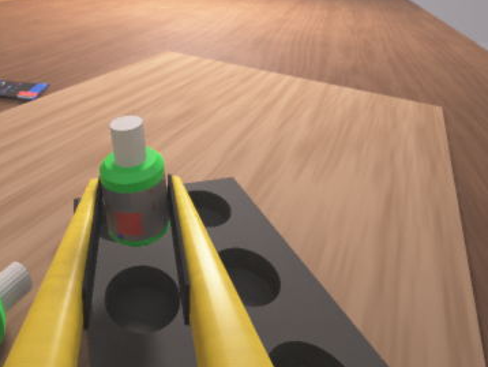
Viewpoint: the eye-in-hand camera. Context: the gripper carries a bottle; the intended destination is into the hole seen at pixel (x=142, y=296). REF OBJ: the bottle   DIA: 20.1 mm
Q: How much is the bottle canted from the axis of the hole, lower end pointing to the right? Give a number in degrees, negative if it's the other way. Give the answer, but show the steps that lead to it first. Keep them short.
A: Lower end at [139, 227]
30 mm back along its center line: [128, 144]
If it were straight, that would be at [142, 143]
The difference has a component of 13.8 px to the left
At about 3.27 px/mm, that's 13.8 / 3.27 = 4.2 mm
Its upper end leans asin(4.2 / 30) = 8° that way, so its lower end points to the right
Final answer: 8
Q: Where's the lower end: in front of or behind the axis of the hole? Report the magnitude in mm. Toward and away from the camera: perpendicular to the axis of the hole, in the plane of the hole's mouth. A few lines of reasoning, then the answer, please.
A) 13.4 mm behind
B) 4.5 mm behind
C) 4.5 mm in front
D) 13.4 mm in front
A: Lower end at [139, 227], hole at [142, 296]
Gap along the axis ≈ 12.5 mm
Pushed straight in, it lands at [138, 260]
Its miss has a component of 35.7 px away from the viewer
Scale that way ≈ 2.66 px/mm
Offset = 35.7 / 2.66 = 13.4 mm
Final answer: A
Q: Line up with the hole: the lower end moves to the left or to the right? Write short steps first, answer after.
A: Lower end at [139, 227], hole at [142, 296]
Gap along the axis ≈ 12.5 mm
Pushed straight in, it lands at [138, 260]
Its miss has a component of 5.0 px to the left
Scale that way ≈ 3.18 px/mm
Offset = 5.0 / 3.18 = 1.6 mm
Final answer: right
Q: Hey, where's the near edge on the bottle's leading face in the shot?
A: [139, 246]
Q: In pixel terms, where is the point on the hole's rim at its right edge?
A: [180, 297]
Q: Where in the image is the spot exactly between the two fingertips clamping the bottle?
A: [135, 189]
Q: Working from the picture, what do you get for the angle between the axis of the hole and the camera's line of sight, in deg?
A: 43 degrees
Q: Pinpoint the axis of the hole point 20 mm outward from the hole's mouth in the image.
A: [144, 238]
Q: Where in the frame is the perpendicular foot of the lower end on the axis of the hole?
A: [143, 260]
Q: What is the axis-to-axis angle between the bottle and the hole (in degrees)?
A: 8 degrees
